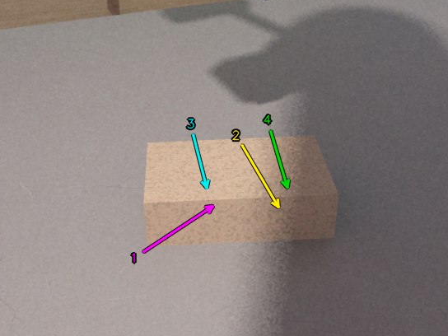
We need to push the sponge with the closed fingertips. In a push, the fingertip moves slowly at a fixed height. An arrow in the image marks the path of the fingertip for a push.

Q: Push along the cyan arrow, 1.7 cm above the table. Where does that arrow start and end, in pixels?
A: From (193, 134) to (206, 187)

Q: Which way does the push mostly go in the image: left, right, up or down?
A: down

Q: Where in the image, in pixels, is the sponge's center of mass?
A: (235, 187)

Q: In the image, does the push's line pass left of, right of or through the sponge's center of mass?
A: Left of it

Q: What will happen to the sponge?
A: It slides, and turns counterclockwise by about 35° (seen from above).
